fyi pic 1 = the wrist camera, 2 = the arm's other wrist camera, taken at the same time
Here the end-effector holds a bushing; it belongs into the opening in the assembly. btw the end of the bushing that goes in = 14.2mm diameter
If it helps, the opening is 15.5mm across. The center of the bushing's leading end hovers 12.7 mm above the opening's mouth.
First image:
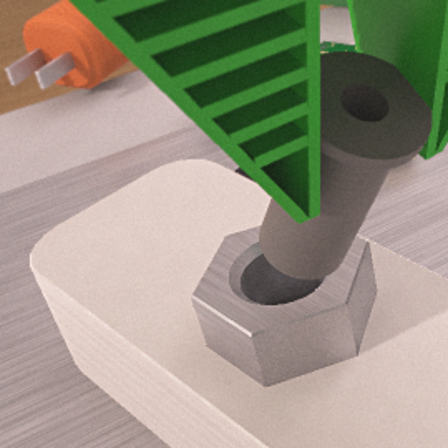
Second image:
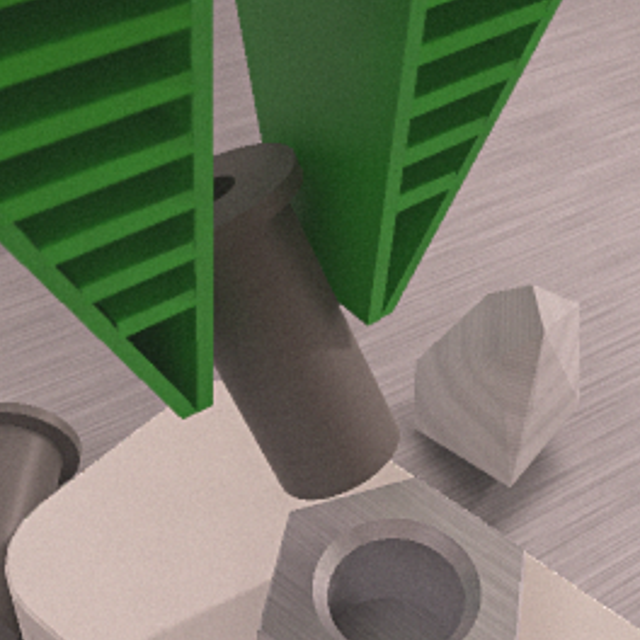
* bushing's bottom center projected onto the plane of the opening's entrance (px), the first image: (316, 298)
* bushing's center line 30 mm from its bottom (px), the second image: (218, 223)

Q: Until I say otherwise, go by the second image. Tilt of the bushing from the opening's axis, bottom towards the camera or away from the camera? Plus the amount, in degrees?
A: towards, 13°

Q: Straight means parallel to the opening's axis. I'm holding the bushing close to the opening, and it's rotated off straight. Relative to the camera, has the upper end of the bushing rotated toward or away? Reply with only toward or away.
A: away
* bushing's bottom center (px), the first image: (303, 241)
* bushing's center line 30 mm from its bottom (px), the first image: (357, 119)
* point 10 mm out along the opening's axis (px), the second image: (403, 535)
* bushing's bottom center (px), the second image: (339, 454)

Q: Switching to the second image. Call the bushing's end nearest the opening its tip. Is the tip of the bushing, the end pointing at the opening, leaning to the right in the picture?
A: Yes
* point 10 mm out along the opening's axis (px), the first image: (271, 223)
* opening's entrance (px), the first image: (282, 267)
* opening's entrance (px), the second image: (397, 587)
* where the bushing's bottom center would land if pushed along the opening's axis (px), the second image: (335, 523)

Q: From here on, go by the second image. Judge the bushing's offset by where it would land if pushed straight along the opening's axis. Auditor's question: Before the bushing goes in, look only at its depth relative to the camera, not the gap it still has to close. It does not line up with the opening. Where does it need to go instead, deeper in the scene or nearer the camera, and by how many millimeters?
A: Nearer the camera, 7.9 mm

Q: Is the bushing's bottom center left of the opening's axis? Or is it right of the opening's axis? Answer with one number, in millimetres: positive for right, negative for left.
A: -7.6

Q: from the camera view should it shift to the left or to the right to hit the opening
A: to the right

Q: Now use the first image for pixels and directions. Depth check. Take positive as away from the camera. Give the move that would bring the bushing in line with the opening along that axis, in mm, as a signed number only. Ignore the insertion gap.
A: +10.1

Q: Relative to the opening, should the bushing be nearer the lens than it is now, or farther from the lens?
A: Farther
